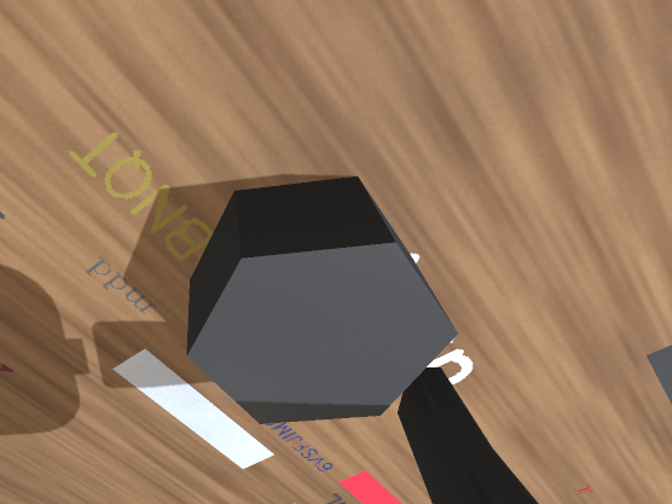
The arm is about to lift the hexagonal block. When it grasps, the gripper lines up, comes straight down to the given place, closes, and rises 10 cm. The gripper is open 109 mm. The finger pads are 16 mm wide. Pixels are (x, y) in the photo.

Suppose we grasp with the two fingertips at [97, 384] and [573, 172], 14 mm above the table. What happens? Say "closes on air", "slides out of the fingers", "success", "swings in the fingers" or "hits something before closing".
success
